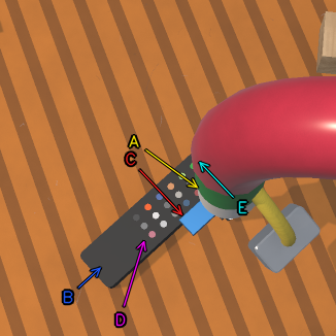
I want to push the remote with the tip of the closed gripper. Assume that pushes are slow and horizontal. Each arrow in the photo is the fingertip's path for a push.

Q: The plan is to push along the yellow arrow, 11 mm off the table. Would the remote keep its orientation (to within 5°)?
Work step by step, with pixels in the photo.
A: The push goes from [146, 150] to [197, 187].
In the photo, it goes mostly right.
The center of mass is at [159, 214].
The push's line passes above the center of mass.
Pushing right, above the center of mass, turns it clockwise.
Answer: No
